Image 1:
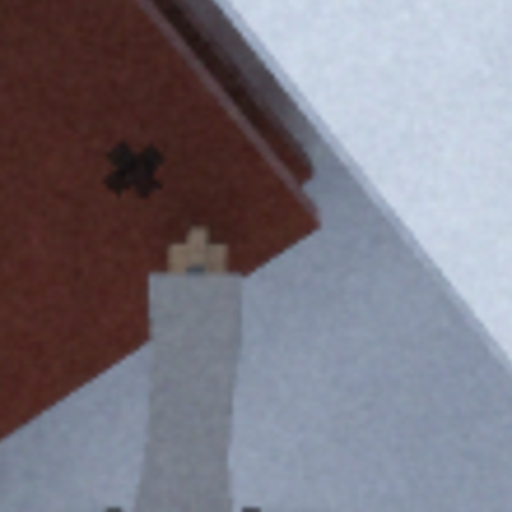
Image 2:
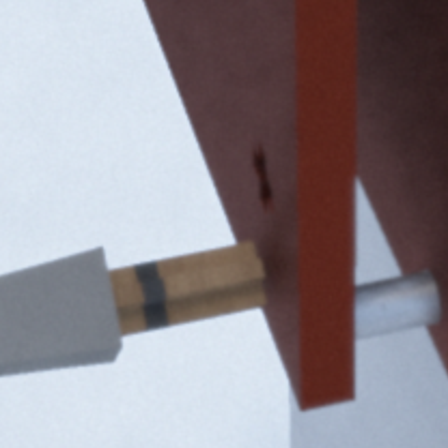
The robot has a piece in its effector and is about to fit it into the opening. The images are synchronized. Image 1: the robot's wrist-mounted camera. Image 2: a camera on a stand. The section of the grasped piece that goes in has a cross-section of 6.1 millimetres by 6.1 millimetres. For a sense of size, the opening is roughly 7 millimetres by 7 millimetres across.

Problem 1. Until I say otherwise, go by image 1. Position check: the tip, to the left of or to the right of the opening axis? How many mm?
Right, 8.0 mm
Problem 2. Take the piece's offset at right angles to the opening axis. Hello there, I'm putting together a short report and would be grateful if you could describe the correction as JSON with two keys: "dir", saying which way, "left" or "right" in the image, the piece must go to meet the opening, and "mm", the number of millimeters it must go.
{"dir": "left", "mm": 8.0}
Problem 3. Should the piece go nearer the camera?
Yes
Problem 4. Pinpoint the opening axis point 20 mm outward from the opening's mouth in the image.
(122, 249)
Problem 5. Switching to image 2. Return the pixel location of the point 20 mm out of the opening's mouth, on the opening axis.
(50, 220)
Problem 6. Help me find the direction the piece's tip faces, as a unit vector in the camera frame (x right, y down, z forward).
[0.96, -0.14, 0.26]
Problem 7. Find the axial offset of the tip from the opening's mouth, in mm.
0.6 mm
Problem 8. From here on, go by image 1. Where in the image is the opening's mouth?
(134, 171)
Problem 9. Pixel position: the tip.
(198, 252)
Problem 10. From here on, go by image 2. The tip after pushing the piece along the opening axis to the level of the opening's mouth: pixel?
(264, 272)
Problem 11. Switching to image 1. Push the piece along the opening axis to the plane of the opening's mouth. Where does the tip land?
(198, 249)
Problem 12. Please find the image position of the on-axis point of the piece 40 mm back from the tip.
(188, 446)
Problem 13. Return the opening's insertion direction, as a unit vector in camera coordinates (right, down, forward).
[-0.02, -0.45, 0.89]
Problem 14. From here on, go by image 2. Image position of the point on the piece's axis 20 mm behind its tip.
(51, 316)
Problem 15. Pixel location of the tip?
(258, 274)
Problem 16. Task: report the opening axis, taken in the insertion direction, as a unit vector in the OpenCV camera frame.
[0.96, -0.14, 0.26]
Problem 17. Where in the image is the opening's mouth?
(262, 178)
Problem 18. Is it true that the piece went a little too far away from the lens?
Yes
